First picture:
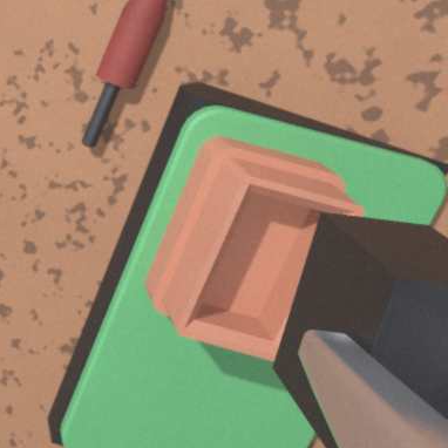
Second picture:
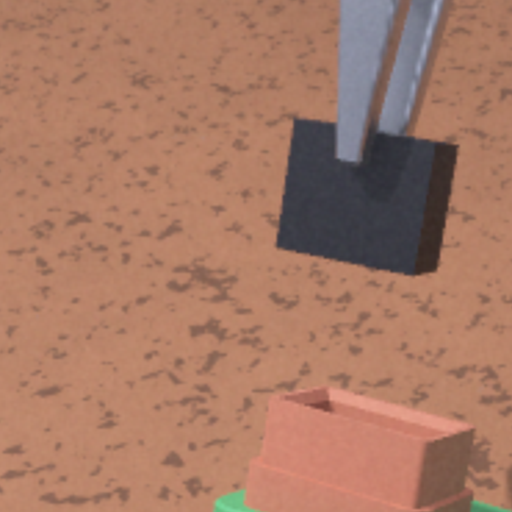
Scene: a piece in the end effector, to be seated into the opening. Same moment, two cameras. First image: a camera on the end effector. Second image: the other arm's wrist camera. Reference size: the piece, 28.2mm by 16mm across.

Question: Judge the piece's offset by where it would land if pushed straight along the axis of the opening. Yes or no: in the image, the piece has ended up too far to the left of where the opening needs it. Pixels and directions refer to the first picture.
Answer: No
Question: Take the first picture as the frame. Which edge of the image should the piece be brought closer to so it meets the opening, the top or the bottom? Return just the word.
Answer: bottom
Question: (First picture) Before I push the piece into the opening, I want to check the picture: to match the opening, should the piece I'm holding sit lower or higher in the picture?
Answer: lower
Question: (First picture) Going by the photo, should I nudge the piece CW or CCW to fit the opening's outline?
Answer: Nudge it 9° CW.
